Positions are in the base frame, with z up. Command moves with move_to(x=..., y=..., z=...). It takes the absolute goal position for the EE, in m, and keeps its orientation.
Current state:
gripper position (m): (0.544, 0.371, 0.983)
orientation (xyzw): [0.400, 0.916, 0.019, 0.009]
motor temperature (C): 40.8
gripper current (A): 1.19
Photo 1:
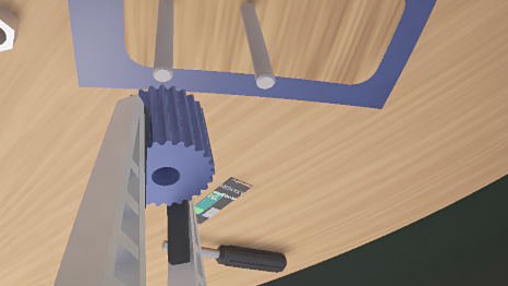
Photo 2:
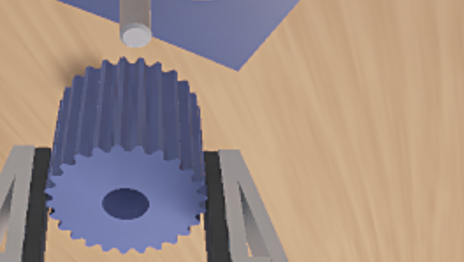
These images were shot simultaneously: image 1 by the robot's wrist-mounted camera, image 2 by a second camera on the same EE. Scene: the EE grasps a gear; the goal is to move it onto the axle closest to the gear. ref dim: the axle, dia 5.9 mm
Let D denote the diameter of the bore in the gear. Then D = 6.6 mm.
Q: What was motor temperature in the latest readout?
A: 40.8 C

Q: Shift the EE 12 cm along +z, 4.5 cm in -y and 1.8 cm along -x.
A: move_to(x=0.526, y=0.326, z=1.103)
